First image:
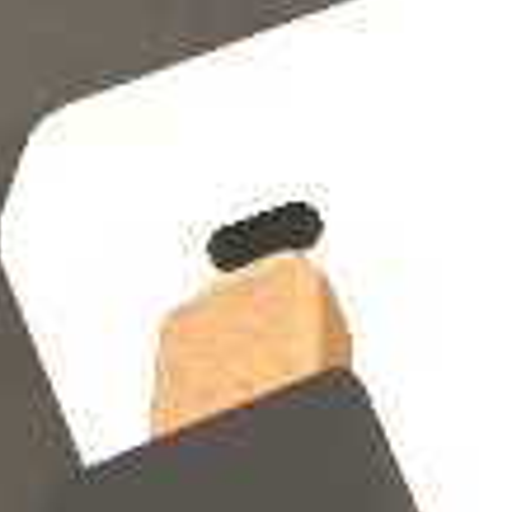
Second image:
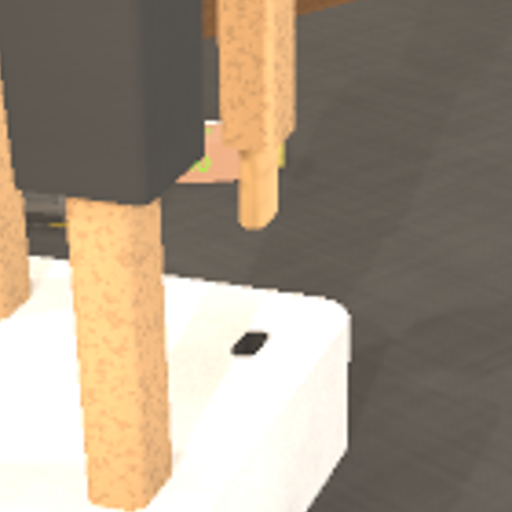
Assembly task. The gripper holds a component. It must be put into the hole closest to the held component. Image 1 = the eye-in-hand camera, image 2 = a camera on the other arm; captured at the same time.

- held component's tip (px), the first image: [255, 288]
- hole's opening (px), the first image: [265, 238]
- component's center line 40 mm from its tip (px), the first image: [254, 471]
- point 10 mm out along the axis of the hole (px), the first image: [265, 271]
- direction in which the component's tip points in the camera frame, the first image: [-0.01, -0.20, 0.98]
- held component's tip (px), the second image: [259, 217]
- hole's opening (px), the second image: [250, 343]
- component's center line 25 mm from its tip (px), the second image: [256, 45]
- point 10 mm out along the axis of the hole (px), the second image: [249, 282]
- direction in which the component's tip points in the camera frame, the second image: [-0.01, 0.85, 0.53]
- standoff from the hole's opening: 20.4 mm
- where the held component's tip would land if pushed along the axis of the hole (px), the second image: [261, 344]
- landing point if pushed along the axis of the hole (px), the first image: [255, 218]

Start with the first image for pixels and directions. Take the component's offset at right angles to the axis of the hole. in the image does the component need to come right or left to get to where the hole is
right

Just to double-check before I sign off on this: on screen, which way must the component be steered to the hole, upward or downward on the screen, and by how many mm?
Downward, 1.6 mm

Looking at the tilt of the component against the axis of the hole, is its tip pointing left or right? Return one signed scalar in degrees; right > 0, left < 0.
0

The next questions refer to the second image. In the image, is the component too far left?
No

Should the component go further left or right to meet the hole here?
left

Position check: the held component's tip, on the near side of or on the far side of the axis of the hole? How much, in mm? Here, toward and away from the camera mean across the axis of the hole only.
near side, 0.5 mm

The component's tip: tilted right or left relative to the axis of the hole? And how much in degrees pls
0°

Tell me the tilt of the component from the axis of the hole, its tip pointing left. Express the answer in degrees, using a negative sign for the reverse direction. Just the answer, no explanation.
0
